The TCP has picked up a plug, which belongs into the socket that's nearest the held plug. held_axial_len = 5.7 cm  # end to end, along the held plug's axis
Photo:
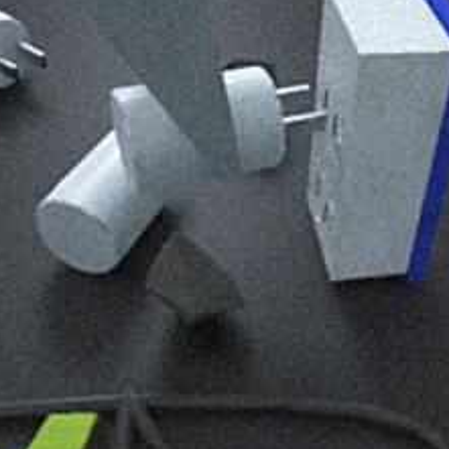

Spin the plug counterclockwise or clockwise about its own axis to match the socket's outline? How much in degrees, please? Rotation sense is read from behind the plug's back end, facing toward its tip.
5° counterclockwise
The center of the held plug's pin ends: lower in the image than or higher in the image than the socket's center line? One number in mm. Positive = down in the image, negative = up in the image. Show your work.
Tip at (317, 107), socket at (330, 112)
Gap along the axis ≈ 2.7 mm
Pushed straight in, it lands at (326, 107)
Its miss has a component of 5.9 px up in the image
Scale that way ≈ 3.46 px/mm
Offset = 5.9 / 3.46 = 1.7 mm
Final answer: -1.7
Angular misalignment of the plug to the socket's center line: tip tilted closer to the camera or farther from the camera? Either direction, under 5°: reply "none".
farther
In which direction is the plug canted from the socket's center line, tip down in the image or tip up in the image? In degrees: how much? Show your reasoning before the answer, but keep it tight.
Tip at (317, 107)
50 mm back along its center line: (148, 139)
If it were straight, that would be at (142, 115)
The difference has a component of 23.9 px down in the image
At about 3.7 px/mm, that's 23.9 / 3.7 = 6.5 mm
Its back end leans asin(6.5 / 50) = 7° that way, so its tip points up in the image
Final answer: 7° up
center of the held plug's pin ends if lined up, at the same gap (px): (320, 113)
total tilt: 13°
